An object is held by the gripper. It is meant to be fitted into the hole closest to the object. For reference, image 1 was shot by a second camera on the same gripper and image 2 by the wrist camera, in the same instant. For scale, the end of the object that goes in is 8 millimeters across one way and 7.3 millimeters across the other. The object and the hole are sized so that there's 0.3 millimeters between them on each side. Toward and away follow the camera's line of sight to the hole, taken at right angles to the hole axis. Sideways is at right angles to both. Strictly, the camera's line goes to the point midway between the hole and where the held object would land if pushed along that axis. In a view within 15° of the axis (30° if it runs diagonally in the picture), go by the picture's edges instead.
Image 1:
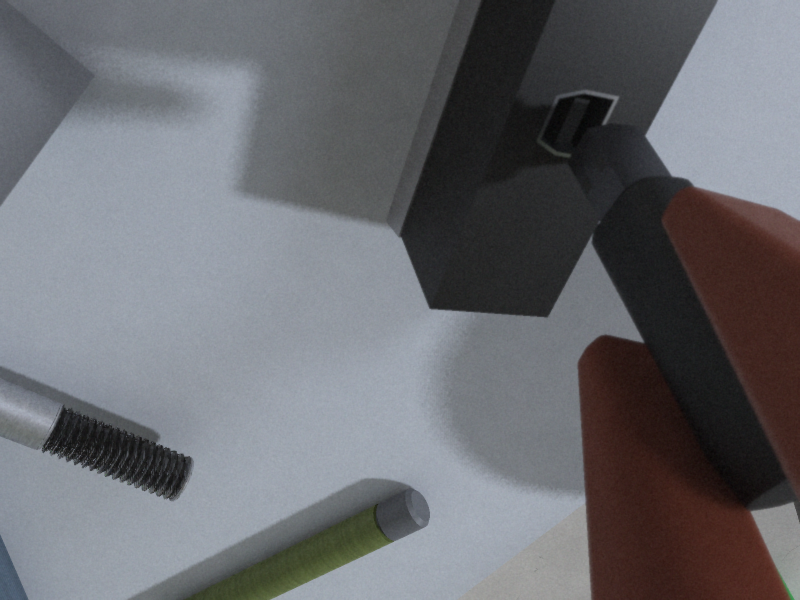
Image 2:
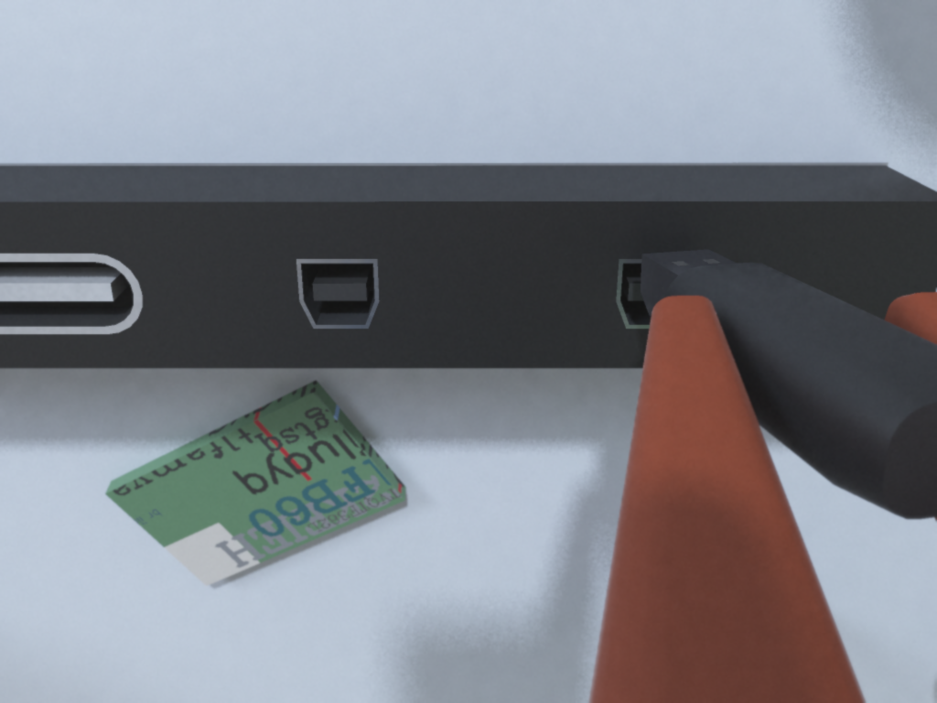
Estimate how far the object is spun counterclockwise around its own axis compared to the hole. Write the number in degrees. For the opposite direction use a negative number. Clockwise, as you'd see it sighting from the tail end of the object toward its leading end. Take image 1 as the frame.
1
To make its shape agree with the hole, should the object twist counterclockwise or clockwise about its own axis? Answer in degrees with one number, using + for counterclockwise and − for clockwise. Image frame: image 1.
-1
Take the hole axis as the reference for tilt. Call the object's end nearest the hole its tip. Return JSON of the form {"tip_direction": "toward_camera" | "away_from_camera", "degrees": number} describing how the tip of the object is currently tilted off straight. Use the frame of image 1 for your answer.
{"tip_direction": "toward_camera", "degrees": 10}
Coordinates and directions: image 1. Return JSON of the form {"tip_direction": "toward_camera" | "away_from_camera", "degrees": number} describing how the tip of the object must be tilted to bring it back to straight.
{"tip_direction": "away_from_camera", "degrees": 10}
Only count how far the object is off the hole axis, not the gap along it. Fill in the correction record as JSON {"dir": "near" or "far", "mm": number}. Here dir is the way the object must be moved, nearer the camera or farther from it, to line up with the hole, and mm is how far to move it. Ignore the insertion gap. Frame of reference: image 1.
{"dir": "near", "mm": 2.8}
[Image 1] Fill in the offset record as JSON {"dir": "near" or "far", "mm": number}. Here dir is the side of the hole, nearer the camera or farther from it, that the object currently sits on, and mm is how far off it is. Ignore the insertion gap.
{"dir": "far", "mm": 2.8}
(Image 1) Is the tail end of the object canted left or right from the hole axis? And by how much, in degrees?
Left, 7°
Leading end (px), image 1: (599, 146)
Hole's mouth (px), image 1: (575, 124)
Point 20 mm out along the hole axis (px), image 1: (647, 209)
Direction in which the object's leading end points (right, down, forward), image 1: [-0.25, -0.78, 0.57]
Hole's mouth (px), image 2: (656, 294)
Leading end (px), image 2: (672, 282)
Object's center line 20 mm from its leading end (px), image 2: (757, 334)
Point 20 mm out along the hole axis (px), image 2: (694, 363)
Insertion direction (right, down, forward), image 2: [0.00, -0.40, 0.92]
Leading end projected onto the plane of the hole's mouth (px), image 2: (667, 272)
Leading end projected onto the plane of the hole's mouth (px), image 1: (588, 134)
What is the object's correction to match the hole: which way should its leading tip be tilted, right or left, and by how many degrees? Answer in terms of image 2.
Right, 12 degrees
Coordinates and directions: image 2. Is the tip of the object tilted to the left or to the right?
The tip is tilted to the left.
